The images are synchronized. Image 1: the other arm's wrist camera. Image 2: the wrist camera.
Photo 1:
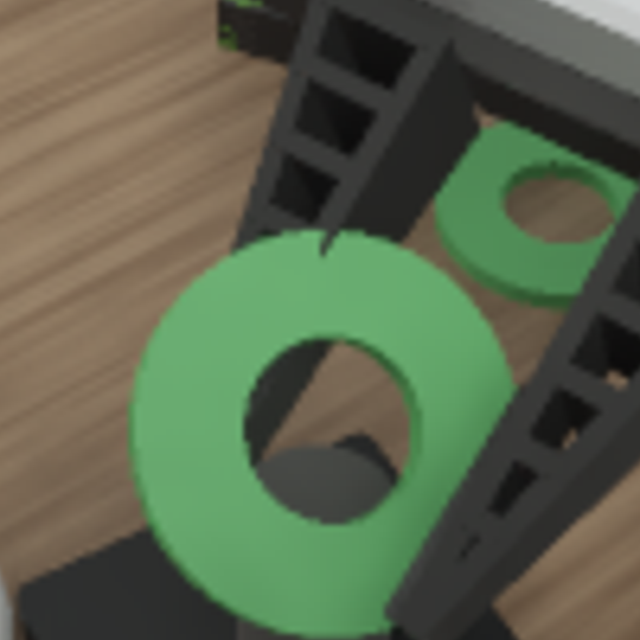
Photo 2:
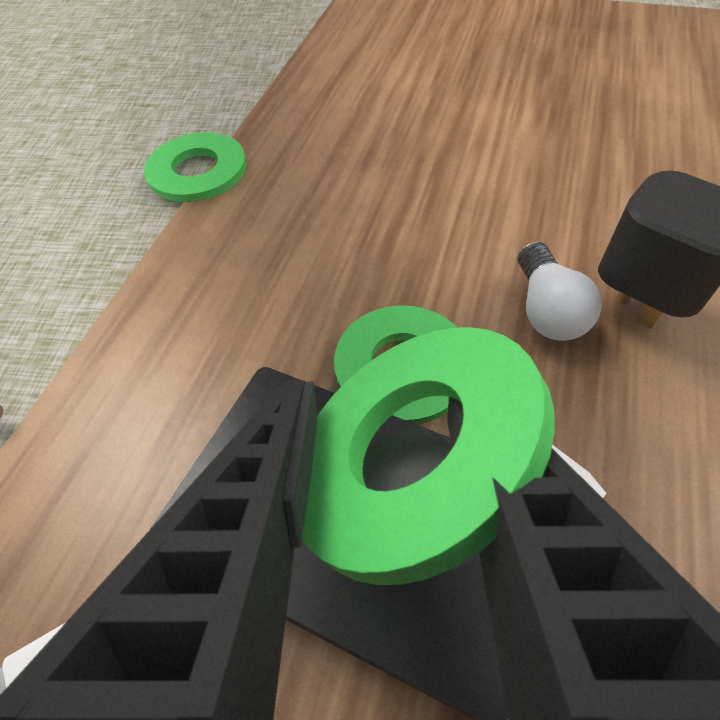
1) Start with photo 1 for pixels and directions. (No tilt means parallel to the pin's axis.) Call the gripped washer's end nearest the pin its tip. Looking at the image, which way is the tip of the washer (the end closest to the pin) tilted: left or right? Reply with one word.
left
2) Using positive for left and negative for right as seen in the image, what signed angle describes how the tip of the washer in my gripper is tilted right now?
17°
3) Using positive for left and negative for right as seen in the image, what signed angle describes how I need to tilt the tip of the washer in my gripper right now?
-17°
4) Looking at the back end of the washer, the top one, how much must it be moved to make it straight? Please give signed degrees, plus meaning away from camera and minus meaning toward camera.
+31°
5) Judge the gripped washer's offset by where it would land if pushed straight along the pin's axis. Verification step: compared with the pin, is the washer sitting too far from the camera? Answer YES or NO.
YES
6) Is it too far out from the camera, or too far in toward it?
Too far out from the camera, 0.8 mm.
